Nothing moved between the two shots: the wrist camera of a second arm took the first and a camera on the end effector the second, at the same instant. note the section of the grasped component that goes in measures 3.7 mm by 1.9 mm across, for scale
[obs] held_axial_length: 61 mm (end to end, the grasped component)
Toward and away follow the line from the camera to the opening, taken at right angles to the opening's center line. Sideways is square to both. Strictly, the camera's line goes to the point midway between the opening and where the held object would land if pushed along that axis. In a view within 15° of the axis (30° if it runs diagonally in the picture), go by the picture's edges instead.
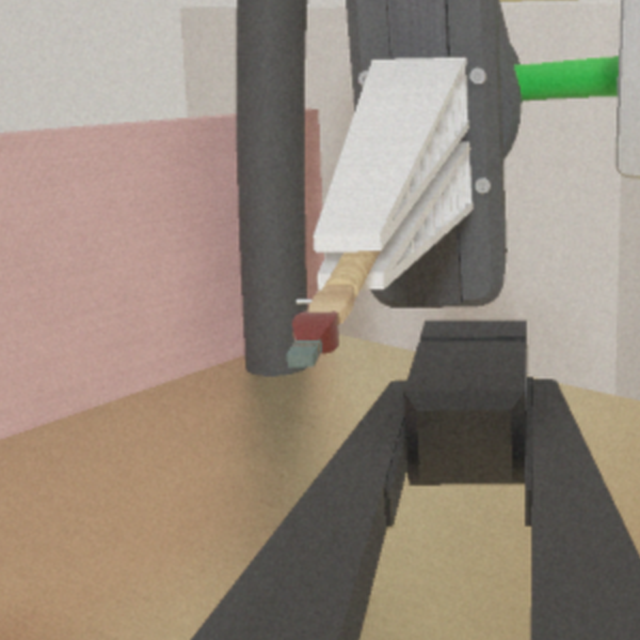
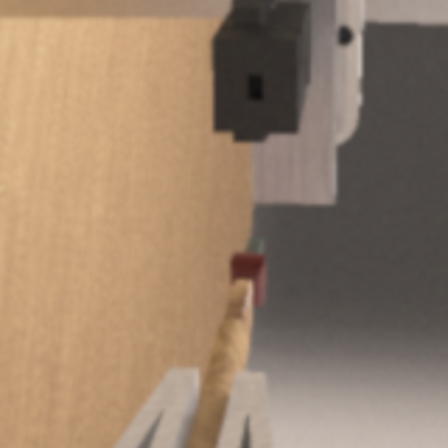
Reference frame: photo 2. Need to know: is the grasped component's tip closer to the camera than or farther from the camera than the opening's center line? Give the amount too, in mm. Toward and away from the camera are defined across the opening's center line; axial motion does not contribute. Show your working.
Photo 2: tip at (255, 248), opening at (255, 86)
Photo 1: tip at (300, 360), opening at (477, 361)
Let g be the gap along the axis, d the offset away from photo 2's camera, and s the offset to the right in photo 2
s ≈ 6.9 mm
In photo 2 it looks 22.5 mm out along the axis: 0.29 g + 0.96 d - 0.07 s = 22.5
In photo 1 it looks -3.4 mm out along the axis: 0.41 g - 0.39 d + 0.82 s = -3.4
Solving: g = 0.5 mm, d = 23.8 mm
Answer: farther, 23.8 mm

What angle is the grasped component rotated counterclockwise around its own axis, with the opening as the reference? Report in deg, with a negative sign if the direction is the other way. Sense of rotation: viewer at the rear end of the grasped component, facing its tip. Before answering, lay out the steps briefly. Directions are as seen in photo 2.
Across its tip, its midline runs from (248, 248) to (261, 249)
Matched to the opening, that would run from (248, 248) to (261, 248)
So it's rolled about 1° clockwise
Answer: -1
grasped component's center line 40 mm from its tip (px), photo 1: (352, 269)
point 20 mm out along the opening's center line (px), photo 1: (484, 309)
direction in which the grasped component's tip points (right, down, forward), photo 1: [-0.01, 0.30, -0.95]
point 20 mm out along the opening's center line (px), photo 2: (238, 129)
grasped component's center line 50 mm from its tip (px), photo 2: (210, 434)
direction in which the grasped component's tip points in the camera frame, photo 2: [0.03, -0.41, 0.91]
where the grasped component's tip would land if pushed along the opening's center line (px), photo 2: (255, 246)
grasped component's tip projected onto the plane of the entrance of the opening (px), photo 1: (298, 363)
